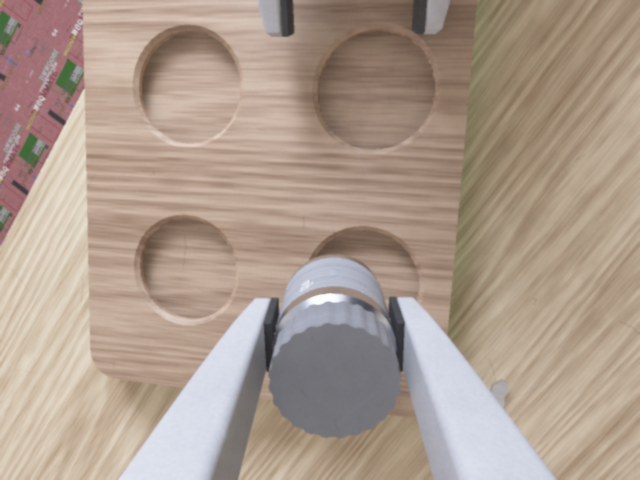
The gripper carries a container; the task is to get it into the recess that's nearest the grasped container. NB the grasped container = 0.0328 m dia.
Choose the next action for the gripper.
Swing the container's rear end 8.1° to the left and 9.5° toward the top of the picture, pivoting on its leading end. Shift the container 8.6 mm to the right. Then push it straight in.
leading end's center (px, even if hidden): (333, 298)
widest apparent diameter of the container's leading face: 85 px
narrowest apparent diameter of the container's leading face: 77 px
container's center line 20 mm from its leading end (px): (333, 326)
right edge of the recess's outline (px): (419, 288)
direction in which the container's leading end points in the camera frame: [0.03, -0.28, 0.96]
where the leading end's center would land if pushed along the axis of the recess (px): (339, 286)
